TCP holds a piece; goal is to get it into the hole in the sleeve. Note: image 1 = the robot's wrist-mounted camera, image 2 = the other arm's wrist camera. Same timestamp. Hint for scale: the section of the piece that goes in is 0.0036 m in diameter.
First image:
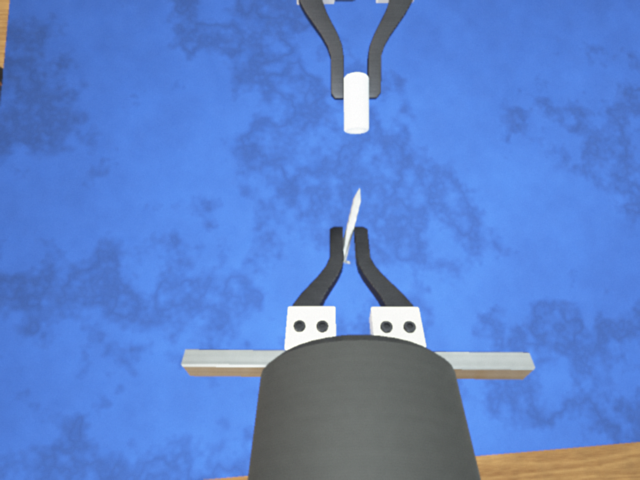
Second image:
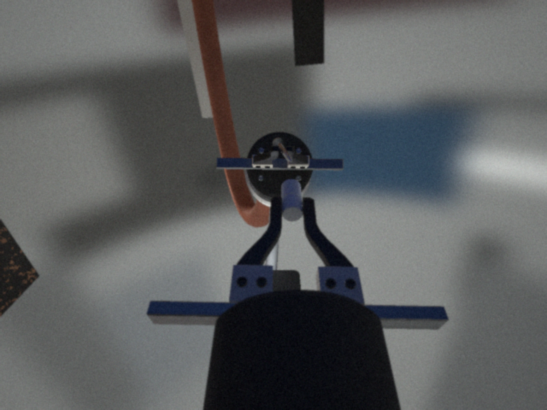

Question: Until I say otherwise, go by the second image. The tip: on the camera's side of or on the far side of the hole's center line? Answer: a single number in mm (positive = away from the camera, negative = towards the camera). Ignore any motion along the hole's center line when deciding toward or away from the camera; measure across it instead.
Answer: 0.3
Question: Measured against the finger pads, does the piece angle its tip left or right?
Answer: right
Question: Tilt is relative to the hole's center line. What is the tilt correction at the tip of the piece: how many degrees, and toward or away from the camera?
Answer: 7° away from the camera
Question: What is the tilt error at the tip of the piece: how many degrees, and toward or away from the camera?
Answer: 7° toward the camera
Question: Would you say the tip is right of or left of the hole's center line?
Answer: right
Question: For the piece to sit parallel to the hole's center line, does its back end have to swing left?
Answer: no
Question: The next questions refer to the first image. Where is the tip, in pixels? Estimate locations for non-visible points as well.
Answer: (359, 188)
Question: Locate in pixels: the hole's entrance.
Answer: (356, 130)
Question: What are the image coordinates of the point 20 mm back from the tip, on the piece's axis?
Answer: (349, 230)
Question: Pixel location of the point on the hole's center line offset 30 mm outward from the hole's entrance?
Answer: (357, 196)
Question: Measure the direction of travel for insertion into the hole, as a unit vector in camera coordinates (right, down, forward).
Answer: [-0.01, -1.00, -0.02]
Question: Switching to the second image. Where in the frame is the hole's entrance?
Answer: (290, 186)
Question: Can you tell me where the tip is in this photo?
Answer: (291, 161)
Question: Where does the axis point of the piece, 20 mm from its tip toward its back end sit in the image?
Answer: (283, 150)
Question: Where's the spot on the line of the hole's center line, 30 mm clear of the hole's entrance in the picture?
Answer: (289, 158)
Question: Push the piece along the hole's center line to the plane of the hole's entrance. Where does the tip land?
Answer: (293, 186)
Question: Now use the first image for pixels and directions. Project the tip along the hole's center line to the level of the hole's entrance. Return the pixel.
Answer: (359, 130)
